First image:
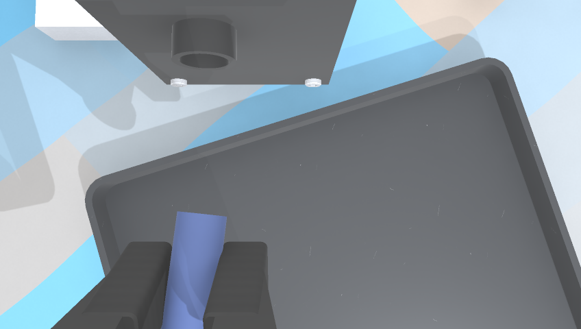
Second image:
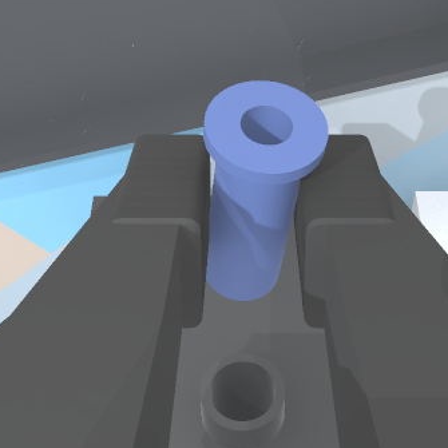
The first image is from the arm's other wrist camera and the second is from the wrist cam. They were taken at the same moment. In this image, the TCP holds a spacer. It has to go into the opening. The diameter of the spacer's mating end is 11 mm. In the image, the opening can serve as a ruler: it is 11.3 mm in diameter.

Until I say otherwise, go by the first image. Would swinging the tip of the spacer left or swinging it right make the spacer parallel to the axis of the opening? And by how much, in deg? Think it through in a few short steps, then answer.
Tip at [202, 214]
20 mm back along its center line: [190, 305]
If it were straight, that would be at [201, 305]
The difference has a component of 10.6 px left
At about 4.65 px/mm, that's 10.6 / 4.65 = 2.3 mm
Its tail end leans asin(2.3 / 20) = 7° that way, so its tip points right
Answer: left, 7 degrees

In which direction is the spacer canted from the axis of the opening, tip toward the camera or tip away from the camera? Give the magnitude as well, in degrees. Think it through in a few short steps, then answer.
If it were straight, the spacer would be seen about 92° from end-on
It's seen about 90° from end-on
Its tail end leans 92 - 90 = 2° toward the camera, so its tip points away from the camera
Answer: away, 2 degrees
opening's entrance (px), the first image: [204, 61]
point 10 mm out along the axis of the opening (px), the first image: [203, 104]
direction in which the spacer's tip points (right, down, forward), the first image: [0.10, -0.99, 0.13]
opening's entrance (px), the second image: [242, 390]
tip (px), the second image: [241, 267]
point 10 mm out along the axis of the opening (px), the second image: [242, 359]
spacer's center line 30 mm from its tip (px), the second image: [265, 130]
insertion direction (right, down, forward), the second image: [0.00, 0.71, 0.70]
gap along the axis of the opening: 34.9 mm
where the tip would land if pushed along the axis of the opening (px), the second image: [242, 390]
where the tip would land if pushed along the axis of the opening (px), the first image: [204, 61]
